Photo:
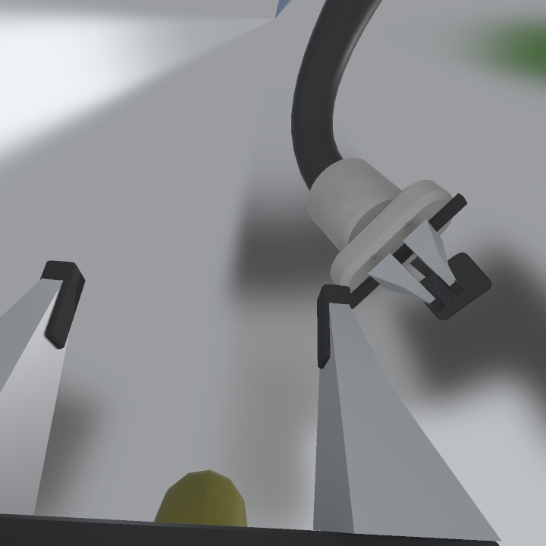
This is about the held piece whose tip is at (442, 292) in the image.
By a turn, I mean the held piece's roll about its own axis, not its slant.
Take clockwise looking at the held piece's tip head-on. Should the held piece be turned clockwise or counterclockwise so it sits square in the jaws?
Counterclockwise
